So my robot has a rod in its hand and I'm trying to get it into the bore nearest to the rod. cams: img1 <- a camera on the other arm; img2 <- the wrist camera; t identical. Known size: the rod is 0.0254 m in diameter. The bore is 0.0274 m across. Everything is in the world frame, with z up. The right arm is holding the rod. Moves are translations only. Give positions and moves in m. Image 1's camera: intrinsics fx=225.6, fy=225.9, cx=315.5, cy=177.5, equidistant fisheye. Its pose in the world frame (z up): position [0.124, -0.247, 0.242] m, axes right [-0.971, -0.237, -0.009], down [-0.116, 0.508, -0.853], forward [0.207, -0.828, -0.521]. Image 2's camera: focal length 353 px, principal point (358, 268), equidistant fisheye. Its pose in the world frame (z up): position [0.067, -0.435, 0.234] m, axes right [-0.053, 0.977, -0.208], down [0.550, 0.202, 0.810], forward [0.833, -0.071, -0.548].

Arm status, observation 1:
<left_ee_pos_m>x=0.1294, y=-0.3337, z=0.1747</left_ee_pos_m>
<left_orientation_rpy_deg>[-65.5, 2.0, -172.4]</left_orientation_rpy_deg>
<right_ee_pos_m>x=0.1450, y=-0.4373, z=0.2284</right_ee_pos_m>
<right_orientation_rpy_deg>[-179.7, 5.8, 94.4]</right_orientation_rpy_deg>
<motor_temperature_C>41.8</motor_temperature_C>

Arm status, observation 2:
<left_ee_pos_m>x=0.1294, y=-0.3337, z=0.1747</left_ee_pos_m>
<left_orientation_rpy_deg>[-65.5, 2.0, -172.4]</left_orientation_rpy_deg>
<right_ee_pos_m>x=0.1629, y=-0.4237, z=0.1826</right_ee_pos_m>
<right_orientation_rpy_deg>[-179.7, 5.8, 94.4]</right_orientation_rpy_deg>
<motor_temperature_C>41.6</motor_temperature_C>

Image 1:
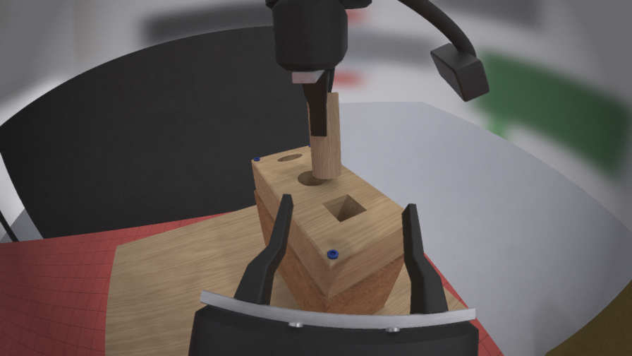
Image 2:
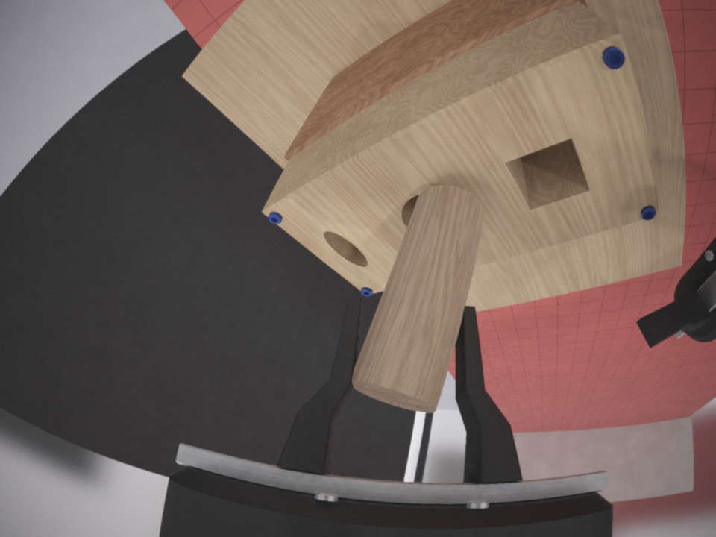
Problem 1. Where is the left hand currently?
x=0.1294, y=-0.3337, z=0.1747
